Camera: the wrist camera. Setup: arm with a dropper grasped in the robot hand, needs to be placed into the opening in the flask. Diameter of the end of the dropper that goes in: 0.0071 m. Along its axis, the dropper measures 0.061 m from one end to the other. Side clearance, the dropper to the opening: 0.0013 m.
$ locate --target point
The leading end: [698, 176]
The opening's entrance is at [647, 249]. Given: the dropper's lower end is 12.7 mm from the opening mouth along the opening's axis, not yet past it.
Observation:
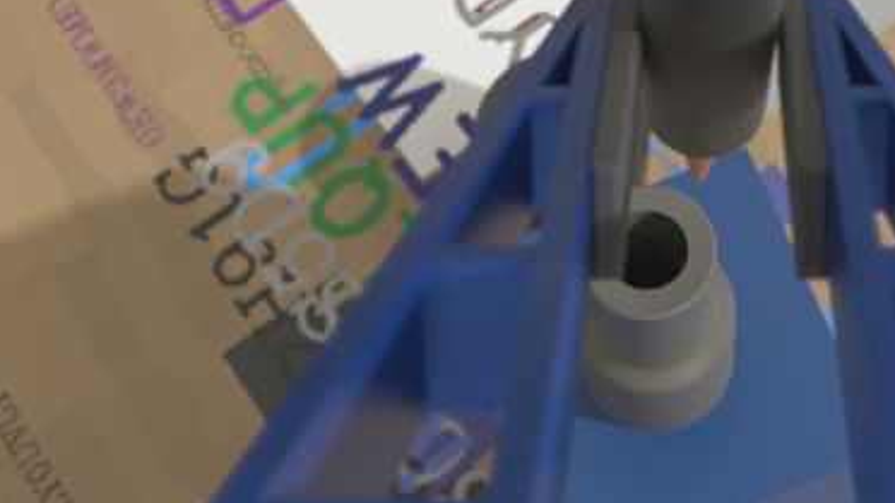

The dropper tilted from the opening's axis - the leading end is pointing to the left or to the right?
left
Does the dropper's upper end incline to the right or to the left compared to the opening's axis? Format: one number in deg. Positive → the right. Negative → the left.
2
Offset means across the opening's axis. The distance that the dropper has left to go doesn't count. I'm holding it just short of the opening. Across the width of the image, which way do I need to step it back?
To the left.
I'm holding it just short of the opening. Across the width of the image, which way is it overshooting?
To the right.
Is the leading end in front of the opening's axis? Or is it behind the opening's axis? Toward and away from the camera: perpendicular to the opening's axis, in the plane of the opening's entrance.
behind
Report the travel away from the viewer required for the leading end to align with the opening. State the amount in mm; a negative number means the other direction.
-4
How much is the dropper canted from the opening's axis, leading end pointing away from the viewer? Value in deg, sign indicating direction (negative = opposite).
0
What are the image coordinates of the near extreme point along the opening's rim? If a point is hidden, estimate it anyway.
[649, 290]
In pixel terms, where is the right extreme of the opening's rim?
[688, 247]
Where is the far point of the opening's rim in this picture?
[645, 210]
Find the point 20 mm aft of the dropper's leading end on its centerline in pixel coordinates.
[703, 109]
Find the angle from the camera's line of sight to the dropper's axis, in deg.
20
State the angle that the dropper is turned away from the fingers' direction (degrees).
45
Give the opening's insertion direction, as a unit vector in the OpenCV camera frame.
[0.00, 0.46, 0.89]
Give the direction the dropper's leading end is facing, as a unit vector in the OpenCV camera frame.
[-0.03, 0.46, 0.89]
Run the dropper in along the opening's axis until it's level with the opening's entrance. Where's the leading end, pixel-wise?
[698, 214]
